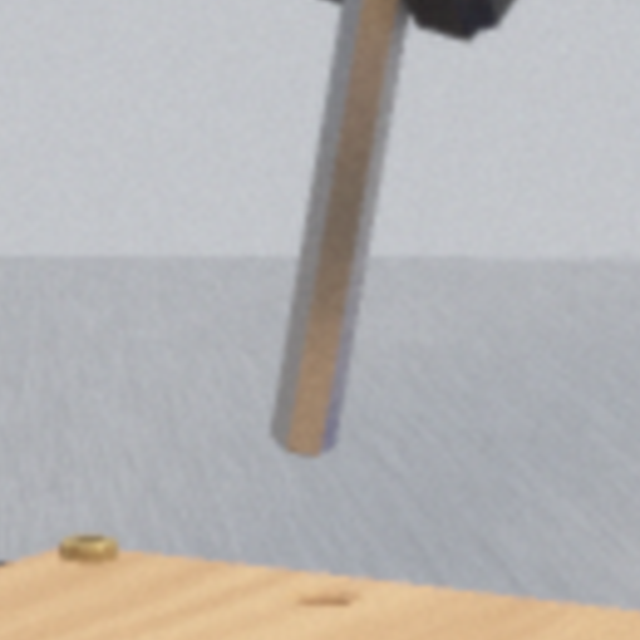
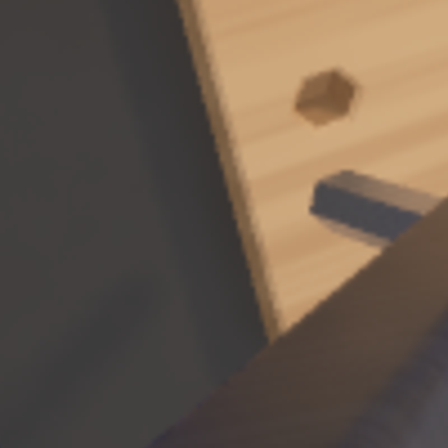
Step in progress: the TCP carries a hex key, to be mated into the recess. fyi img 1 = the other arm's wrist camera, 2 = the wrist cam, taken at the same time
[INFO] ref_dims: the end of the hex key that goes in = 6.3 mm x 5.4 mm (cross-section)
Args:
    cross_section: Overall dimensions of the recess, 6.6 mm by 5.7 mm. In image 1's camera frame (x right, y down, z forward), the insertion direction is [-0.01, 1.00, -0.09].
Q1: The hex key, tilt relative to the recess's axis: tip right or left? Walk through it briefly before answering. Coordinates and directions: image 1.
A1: Tip at [301, 444]
30 mm back along its center line: [353, 139]
If it were straight, that would be at [301, 121]
The difference has a component of 51.9 px right
At about 10.77 px/mm, that's 51.9 / 10.77 = 4.8 mm
Its tail end leans asin(4.8 / 30) = 9° that way, so its tip points left
Answer: left
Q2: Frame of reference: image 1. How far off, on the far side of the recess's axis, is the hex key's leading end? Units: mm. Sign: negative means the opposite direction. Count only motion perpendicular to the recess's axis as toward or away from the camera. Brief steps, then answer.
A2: Image 1: tip at [301, 444], recess at [322, 596]
Image 2: tip at [336, 199], recess at [327, 101]
Let g be the gap along the axis, d the offset away from image 1's camera, and s the offset to the right in image 1
s ≈ -1.9 mm
In image 1 it looks 13.6 mm out along the axis: 0.98 g + 0.19 d = 13.6
In image 2 it looks -5.6 mm across the axis (right is positive): -1.0 d - 0.03 s = -5.6
Solving: g = 12.8 mm, d = 5.7 mm
Answer: 5.7
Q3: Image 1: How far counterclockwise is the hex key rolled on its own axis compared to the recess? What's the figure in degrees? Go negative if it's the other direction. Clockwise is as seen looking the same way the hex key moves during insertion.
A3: -1
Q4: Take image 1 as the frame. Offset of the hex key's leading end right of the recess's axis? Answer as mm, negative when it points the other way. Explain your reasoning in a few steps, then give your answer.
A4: Tip at [301, 444], recess at [322, 596]
Gap along the axis ≈ 12.7 mm
Pushed straight in, it lands at [302, 583]
Its miss has a component of 20.6 px left
Scale that way ≈ 10.87 px/mm
Offset = 20.6 / 10.87 = 1.9 mm
Answer: -1.9
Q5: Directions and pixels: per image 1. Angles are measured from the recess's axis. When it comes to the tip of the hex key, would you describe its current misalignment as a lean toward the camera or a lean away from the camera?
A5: Away
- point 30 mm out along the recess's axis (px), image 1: [321, 264]
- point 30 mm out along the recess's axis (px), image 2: [436, 221]
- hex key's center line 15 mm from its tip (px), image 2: [403, 221]
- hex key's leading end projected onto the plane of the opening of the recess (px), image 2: [295, 149]
